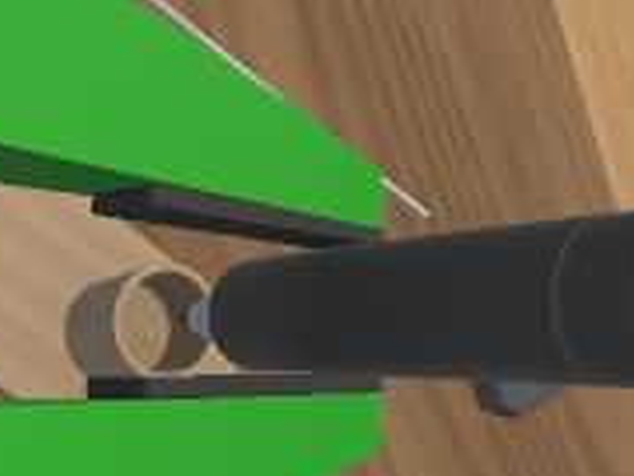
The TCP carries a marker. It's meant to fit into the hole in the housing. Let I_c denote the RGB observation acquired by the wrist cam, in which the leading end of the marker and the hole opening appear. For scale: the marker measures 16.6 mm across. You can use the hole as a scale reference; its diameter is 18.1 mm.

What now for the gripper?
Tilt the marker's tail end 2.3 degrees toward the top of the picture, pivoting on its leading end. Shift the marker 0.09 cm toward the viewer. Then slide it straight in.
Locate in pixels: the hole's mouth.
(167, 322)
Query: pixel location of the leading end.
(184, 318)
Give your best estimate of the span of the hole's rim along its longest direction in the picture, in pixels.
103
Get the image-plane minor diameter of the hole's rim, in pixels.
91
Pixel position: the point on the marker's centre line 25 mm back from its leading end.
(244, 315)
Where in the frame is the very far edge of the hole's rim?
(212, 314)
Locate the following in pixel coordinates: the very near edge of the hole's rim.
(122, 330)
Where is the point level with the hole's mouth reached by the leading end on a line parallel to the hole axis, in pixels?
(172, 320)
